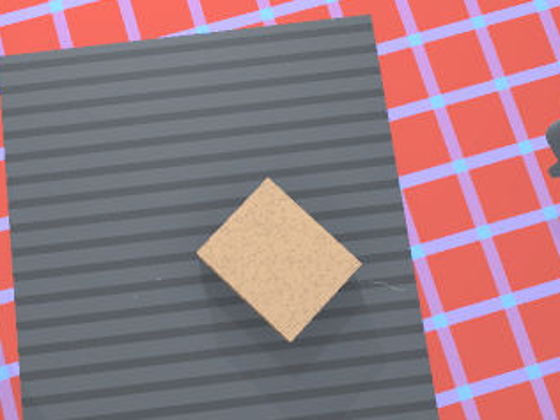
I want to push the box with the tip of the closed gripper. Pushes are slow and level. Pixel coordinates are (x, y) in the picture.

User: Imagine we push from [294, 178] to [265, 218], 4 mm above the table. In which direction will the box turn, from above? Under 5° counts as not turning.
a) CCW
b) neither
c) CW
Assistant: a
